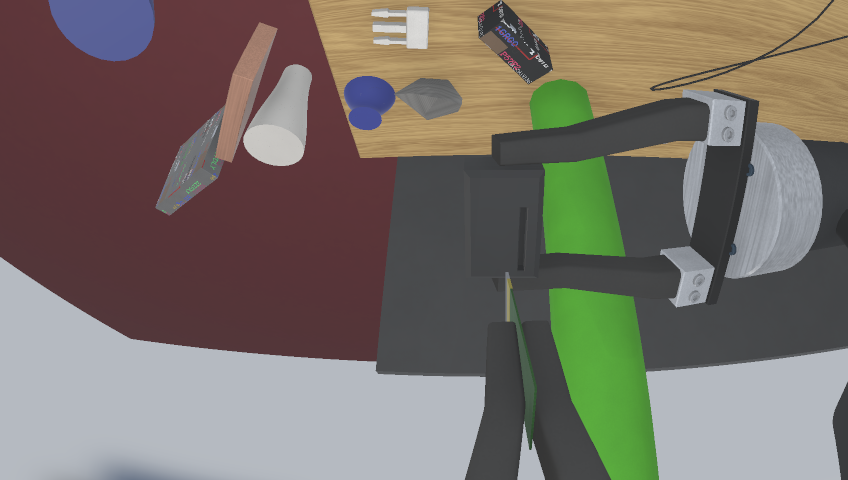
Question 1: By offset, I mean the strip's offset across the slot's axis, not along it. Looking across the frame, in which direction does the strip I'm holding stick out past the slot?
To the left.

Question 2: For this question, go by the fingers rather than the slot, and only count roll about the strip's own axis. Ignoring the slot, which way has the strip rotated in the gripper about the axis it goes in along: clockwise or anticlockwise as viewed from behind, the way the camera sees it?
anticlockwise

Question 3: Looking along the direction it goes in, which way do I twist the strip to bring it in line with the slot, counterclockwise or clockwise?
Twist it 2° clockwise.

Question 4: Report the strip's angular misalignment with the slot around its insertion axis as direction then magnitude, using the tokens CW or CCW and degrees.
CCW 2

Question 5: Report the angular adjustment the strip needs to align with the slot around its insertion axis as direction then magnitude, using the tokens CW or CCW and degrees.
CW 2

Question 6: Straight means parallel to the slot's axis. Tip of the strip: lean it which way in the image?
Right

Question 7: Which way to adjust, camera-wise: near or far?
Near.

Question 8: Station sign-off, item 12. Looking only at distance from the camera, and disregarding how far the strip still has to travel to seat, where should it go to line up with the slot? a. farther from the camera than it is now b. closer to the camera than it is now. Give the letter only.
b

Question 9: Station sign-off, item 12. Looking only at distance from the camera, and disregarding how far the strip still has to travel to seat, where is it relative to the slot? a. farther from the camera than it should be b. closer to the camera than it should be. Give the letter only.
a
